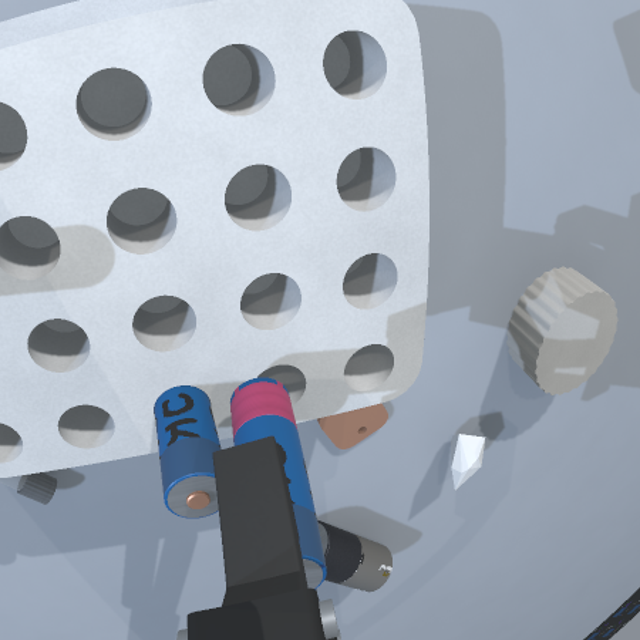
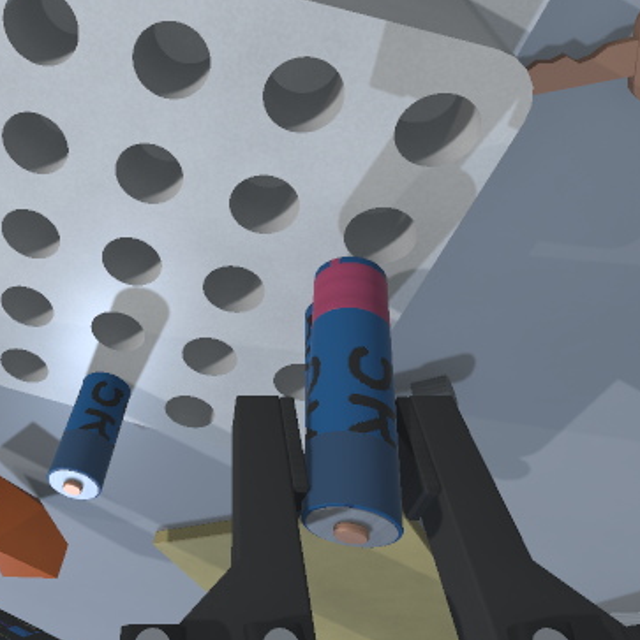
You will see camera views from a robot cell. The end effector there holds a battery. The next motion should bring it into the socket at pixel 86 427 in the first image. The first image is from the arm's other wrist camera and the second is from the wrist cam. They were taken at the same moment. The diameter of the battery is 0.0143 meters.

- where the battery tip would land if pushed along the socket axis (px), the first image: (252, 380)
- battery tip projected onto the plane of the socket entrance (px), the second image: (348, 254)
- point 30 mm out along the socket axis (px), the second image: (300, 487)
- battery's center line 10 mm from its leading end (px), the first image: (264, 428)
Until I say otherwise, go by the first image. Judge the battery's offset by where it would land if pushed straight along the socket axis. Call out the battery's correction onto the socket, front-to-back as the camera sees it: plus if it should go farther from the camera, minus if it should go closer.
+7 mm
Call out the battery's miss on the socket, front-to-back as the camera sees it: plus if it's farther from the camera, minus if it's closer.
-7 mm
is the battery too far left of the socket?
no
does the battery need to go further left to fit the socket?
yes
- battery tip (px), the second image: (350, 280)
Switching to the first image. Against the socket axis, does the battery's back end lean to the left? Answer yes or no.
yes
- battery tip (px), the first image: (259, 401)
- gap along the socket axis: 8 mm
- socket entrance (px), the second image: (301, 382)
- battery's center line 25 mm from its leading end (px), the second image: (350, 382)
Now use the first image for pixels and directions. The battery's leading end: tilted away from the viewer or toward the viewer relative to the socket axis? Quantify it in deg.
0°
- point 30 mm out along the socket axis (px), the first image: (82, 515)
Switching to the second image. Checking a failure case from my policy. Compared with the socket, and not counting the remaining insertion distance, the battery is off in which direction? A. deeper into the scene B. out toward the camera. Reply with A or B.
B
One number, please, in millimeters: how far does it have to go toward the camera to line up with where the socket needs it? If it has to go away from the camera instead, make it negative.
-42 mm
